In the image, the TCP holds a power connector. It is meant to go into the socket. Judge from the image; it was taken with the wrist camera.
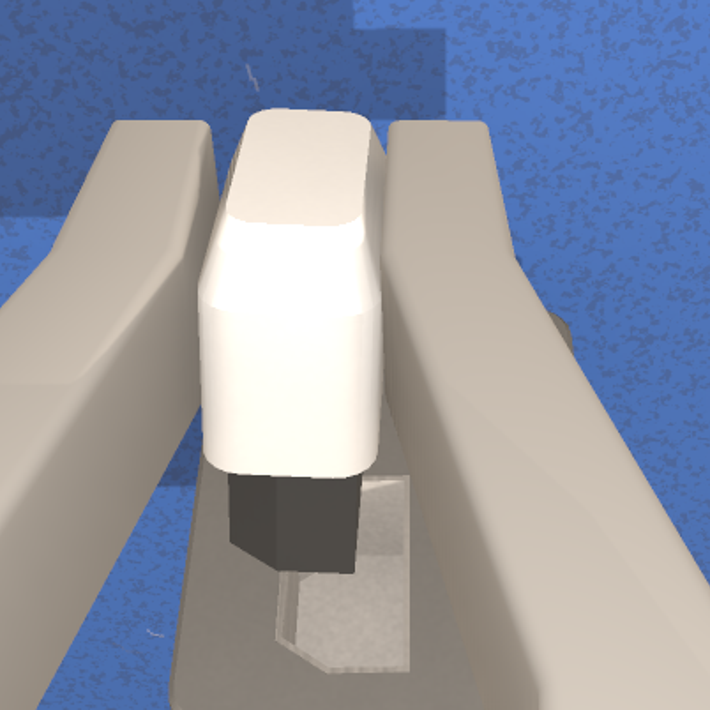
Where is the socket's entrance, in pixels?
(345, 569)
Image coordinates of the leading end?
(300, 490)
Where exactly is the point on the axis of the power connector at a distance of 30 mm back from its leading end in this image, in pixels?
(301, 224)
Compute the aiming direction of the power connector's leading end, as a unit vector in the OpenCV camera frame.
[-0.05, 0.87, 0.49]
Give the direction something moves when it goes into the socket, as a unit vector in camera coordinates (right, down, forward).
[0.01, 0.77, 0.64]
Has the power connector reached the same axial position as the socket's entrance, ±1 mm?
no
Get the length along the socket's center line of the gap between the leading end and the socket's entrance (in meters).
0.0127 m
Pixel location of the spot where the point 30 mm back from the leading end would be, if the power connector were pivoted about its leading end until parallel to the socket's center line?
(277, 260)
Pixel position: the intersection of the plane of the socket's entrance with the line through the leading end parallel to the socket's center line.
(308, 570)
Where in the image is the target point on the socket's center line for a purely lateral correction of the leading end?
(339, 488)
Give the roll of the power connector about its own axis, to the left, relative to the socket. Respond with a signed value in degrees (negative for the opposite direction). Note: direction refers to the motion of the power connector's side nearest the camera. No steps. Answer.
1.6
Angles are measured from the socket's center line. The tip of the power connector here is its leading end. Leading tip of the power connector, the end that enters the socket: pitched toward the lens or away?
Toward the lens
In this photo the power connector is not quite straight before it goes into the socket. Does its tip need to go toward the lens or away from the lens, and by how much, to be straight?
Away from the lens, 9.5°
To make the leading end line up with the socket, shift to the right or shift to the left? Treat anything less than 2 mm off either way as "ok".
right
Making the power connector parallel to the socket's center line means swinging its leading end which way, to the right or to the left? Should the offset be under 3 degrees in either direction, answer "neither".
right
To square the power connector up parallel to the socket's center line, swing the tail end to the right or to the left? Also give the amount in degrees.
left, 4.4 degrees
